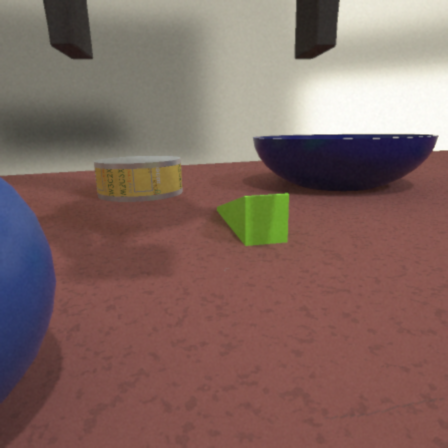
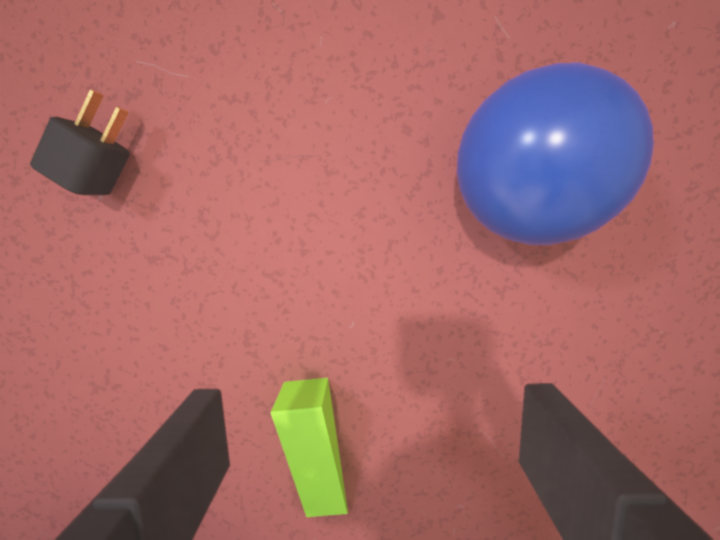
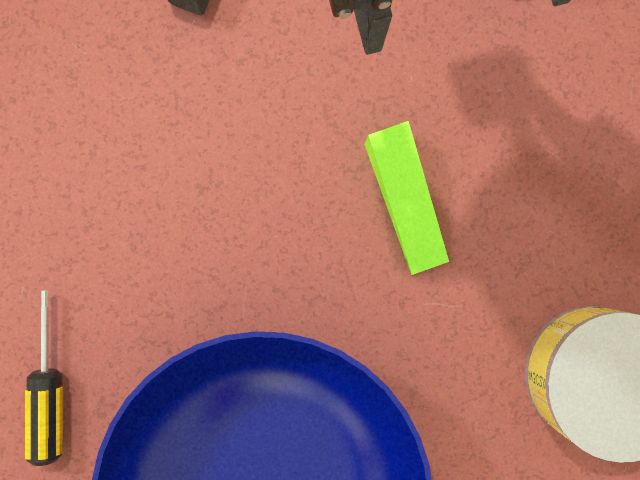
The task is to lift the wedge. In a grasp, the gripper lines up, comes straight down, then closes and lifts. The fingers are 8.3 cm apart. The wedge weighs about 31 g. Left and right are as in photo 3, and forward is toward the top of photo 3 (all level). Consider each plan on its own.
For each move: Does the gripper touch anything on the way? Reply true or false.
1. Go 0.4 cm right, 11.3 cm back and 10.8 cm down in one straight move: true
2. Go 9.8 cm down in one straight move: true
